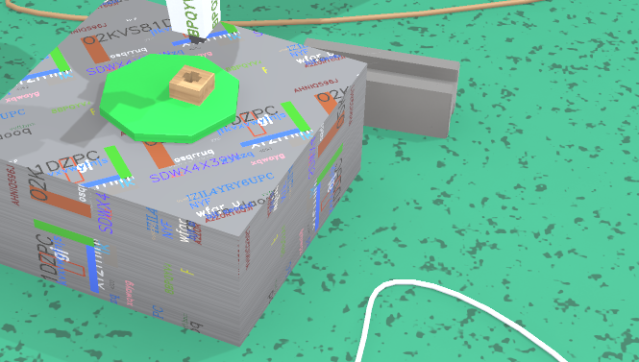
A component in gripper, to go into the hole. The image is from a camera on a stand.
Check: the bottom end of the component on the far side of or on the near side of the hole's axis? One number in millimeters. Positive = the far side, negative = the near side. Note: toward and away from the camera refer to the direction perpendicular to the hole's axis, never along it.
-1.6

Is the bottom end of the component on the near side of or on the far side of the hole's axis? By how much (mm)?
Near side, 1.6 mm

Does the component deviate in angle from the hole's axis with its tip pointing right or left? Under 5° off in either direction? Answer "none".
none

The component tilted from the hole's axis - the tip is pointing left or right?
Right

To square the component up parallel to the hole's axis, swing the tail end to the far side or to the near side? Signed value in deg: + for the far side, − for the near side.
1.3

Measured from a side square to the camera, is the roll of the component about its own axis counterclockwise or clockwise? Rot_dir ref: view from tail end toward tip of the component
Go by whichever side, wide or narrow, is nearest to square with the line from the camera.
Clockwise

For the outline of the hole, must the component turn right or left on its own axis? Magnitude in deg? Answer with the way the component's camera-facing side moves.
0.0°
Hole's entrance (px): (191, 77)
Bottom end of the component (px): (198, 39)
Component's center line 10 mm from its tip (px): (195, 18)
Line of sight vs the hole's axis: 54.2°
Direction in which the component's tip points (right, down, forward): [0.01, 0.73, 0.69]
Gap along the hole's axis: 19.3 mm
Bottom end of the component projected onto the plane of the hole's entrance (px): (199, 79)
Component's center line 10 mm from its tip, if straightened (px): (197, 18)
